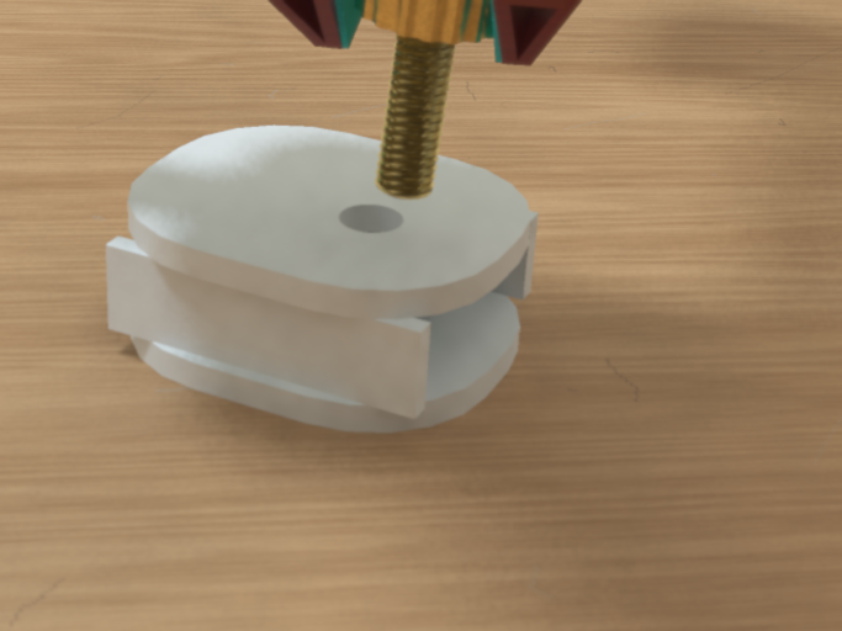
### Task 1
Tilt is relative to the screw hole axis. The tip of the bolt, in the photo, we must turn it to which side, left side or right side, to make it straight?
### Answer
right
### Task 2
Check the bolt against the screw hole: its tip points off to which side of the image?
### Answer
Left
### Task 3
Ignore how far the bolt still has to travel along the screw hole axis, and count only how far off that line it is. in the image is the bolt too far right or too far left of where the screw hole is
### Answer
too far right
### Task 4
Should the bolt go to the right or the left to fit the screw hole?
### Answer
It should go to the left.
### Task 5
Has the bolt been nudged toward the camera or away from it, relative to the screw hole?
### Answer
Toward it
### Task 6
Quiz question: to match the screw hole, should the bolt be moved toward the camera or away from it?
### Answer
Away from it
